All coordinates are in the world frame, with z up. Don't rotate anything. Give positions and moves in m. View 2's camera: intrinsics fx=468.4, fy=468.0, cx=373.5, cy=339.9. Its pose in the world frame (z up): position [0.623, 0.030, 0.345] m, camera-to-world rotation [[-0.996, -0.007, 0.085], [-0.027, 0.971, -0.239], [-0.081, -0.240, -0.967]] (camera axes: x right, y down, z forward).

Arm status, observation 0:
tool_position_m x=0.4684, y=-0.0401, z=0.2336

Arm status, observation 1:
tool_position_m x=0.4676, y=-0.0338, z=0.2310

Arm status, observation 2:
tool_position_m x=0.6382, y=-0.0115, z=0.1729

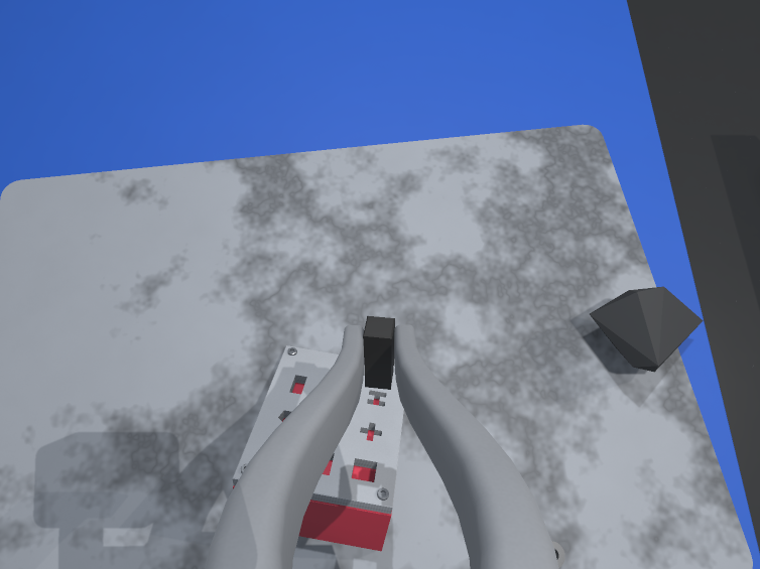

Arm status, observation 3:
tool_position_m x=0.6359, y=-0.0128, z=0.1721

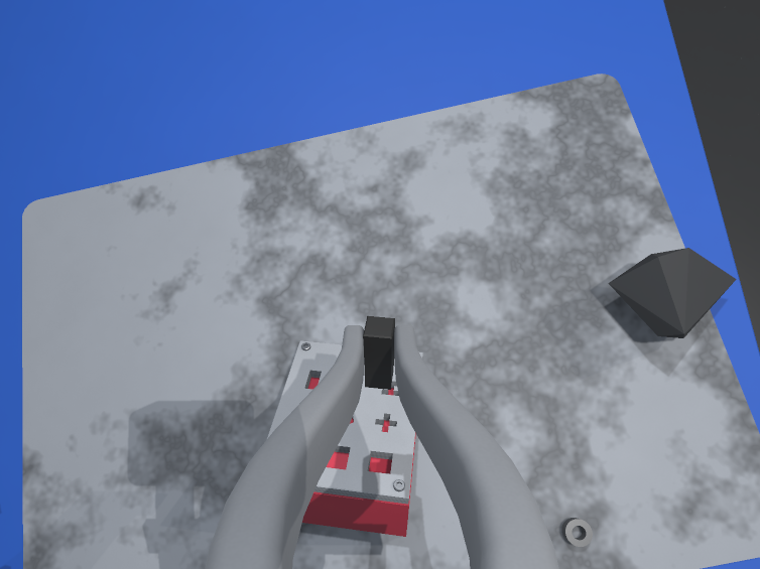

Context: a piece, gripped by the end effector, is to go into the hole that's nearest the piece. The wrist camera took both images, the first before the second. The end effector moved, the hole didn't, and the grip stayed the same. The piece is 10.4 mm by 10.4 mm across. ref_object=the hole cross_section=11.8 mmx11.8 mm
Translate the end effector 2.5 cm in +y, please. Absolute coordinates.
x=0.6359, y=0.0122, z=0.1721

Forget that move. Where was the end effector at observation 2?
x=0.6382, y=-0.0115, z=0.1729

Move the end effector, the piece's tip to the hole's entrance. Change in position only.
x=0.0030, y=0.0336, z=-0.0605
